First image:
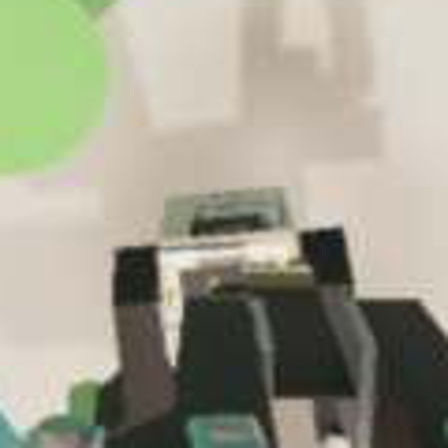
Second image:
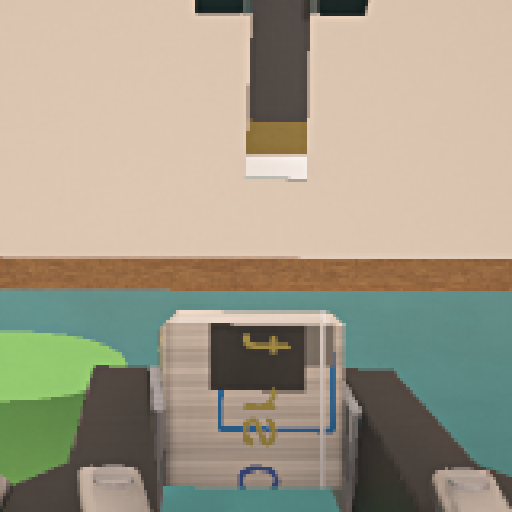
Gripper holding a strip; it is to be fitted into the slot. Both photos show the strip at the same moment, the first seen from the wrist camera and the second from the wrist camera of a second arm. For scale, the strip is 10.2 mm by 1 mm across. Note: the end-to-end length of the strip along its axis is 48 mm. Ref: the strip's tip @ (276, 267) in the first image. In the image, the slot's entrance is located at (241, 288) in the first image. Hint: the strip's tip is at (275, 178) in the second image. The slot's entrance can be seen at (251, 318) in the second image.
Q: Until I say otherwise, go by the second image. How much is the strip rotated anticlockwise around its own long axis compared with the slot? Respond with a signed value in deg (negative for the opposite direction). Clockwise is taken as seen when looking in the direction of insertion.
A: -7
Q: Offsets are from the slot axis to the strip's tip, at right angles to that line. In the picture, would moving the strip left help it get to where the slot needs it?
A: Yes
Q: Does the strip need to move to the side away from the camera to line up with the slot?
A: No
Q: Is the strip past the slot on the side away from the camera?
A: Yes
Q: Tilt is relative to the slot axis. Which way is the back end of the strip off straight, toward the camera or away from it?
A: Away from the camera, by 6°.
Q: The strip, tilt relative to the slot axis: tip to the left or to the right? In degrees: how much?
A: left, 1°
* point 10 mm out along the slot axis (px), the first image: (243, 313)
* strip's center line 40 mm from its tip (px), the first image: (307, 371)
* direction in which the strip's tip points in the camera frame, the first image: [-0.05, -0.25, 0.97]
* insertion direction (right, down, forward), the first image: [-0.02, -0.35, 0.94]
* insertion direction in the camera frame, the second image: [-0.01, 1.00, -0.09]
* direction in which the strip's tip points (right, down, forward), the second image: [-0.05, 0.98, -0.19]
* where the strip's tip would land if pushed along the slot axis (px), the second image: (275, 324)
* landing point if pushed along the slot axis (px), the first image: (267, 209)
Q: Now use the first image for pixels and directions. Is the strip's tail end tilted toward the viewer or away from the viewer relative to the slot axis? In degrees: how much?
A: toward, 6°
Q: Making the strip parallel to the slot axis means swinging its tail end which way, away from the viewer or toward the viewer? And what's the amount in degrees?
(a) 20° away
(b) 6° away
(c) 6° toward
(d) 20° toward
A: b
